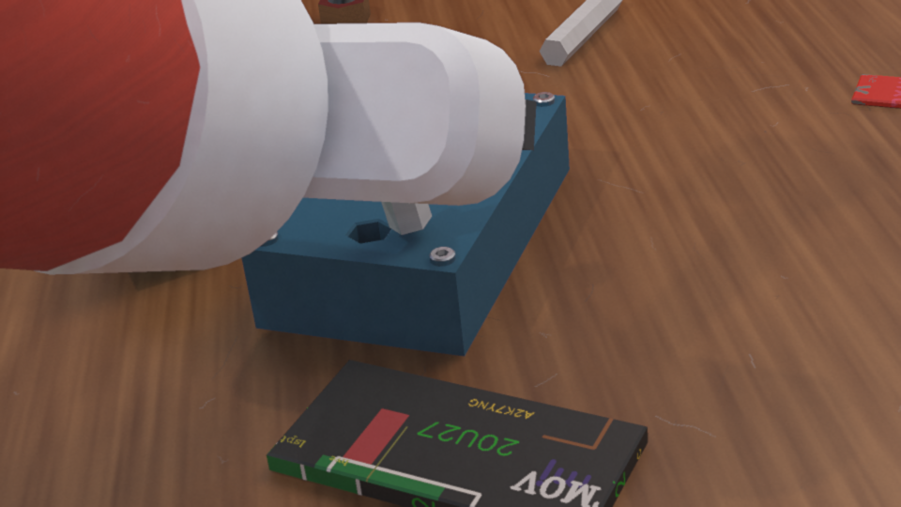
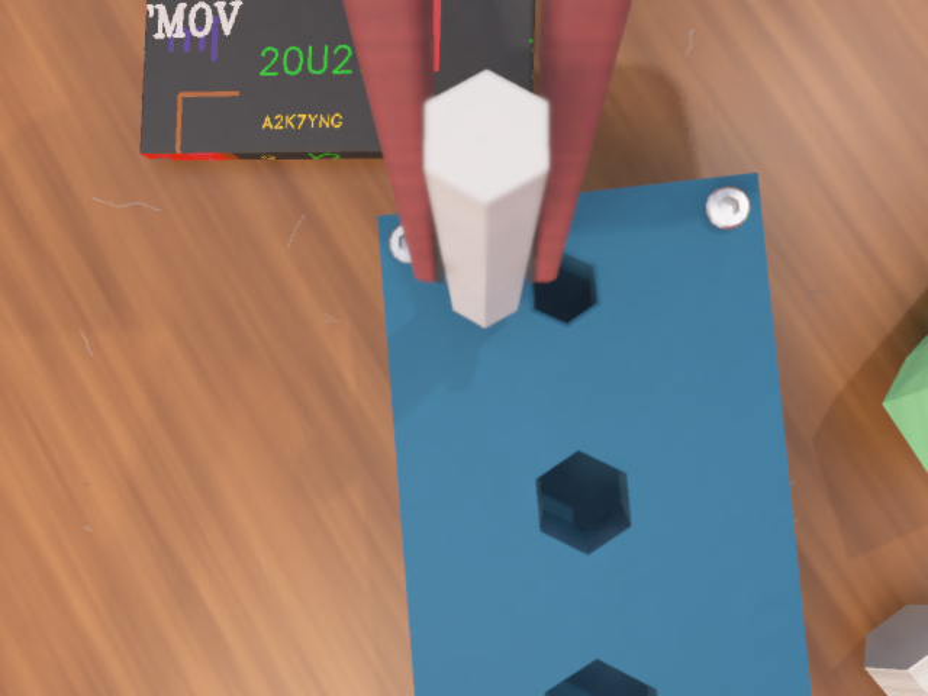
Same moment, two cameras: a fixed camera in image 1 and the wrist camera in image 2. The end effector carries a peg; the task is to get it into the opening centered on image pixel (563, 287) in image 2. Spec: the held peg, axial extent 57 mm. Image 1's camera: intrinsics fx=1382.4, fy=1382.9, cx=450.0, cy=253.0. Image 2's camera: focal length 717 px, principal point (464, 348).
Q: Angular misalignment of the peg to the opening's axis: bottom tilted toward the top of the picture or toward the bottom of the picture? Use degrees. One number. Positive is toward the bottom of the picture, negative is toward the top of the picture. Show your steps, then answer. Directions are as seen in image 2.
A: Bottom at (485, 292)
50 mm back along its center line: (486, 168)
If it were straight, that would be at (430, 231)
The difference has a component of 63.7 px toward the top of the picture
At about 10.63 px/mm, that's 63.7 / 10.63 = 6.0 mm
Its upper end leans asin(6.0 / 50) = 7° that way, so its bottom points toward the bottom of the picture
Answer: 7

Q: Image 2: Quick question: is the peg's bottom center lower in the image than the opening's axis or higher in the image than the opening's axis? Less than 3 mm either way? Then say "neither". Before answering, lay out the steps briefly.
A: Bottom at (485, 292), opening at (563, 287)
Gap along the axis ≈ 4.3 mm
Pushed straight in, it lands at (487, 295)
Its miss has a component of 6.8 px toward the bottom of the picture
Scale that way ≈ 5.96 px/mm
Offset = 6.8 / 5.96 = 1.1 mm
Answer: neither

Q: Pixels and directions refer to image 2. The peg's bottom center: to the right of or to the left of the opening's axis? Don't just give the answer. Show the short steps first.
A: Bottom at (485, 292), opening at (563, 287)
Gap along the axis ≈ 4.3 mm
Pushed straight in, it lands at (487, 295)
Its miss has a component of 75.9 px to the left
Scale that way ≈ 6.0 px/mm
Offset = 75.9 / 6.0 = 12.6 mm
Answer: Left

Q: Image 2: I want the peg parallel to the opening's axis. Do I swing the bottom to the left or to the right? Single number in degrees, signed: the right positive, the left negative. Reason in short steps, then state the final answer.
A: Bottom at (485, 292)
50 mm back along its center line: (486, 168)
If it were straight, that would be at (430, 231)
The difference has a component of 54.3 px to the right
At about 10.62 px/mm, that's 54.3 / 10.62 = 5.1 mm
Its upper end leans asin(5.1 / 50) = 6° that way, so its bottom points to the left
Answer: 6

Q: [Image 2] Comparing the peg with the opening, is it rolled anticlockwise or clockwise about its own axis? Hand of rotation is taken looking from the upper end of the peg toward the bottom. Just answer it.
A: Clockwise

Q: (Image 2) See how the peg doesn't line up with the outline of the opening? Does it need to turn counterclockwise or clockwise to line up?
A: counterclockwise
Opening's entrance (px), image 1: (369, 230)
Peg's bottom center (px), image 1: (410, 221)
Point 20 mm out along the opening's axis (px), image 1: (360, 167)
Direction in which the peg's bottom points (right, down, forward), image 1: [0.23, 0.79, 0.57]
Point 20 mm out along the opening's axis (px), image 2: (564, 269)
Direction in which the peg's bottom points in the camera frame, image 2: [0.03, 0.15, 0.99]
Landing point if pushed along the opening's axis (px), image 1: (412, 235)
